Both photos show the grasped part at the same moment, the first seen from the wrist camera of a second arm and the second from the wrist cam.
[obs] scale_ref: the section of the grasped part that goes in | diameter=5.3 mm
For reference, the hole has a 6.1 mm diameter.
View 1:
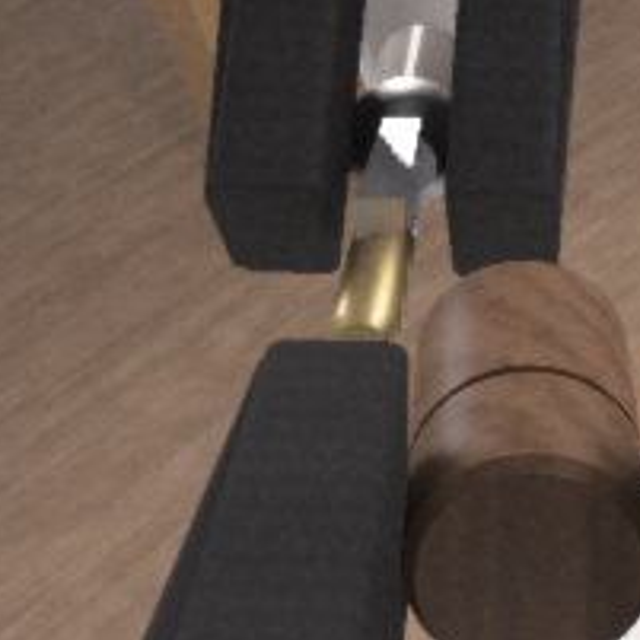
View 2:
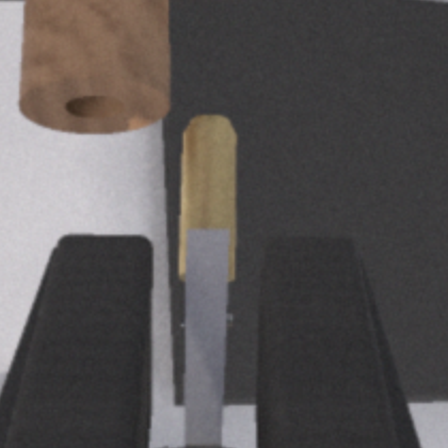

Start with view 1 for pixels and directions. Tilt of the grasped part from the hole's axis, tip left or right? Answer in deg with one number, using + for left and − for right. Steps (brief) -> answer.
Tip at [360, 347]
50 mm back along its center line: [419, 85]
If it were straight, that would be at [395, 83]
The difference has a component of 25.0 px right
At about 10.02 px/mm, that's 25.0 / 10.02 = 2.5 mm
Its rear end leans asin(2.5 / 50) = 3° that way, so its tip points left
So: 3
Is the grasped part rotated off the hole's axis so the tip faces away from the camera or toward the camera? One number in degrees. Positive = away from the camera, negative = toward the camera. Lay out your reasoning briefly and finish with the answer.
Tip at [360, 347]
50 mm back along its center line: [419, 85]
If it were straight, that would be at [395, 83]
The difference has a component of 0.0 px away from the camera
At about 9.3 px/mm, that's 0.0 / 9.3 = 0.0 mm
Its rear end leans asin(0.0 / 50) = 0° that way
So: 0
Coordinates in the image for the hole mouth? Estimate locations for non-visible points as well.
[522, 356]
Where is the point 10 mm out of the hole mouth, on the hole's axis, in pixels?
[519, 287]
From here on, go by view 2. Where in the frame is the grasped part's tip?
[210, 121]
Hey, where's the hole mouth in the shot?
[94, 107]
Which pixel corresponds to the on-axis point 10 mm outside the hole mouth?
[92, 203]
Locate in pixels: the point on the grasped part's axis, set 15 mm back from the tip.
[206, 269]
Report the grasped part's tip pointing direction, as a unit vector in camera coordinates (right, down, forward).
[0.00, -0.87, 0.49]
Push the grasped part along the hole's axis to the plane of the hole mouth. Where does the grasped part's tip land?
[209, 105]
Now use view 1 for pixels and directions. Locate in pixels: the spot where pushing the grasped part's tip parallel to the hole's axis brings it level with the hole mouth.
[358, 360]
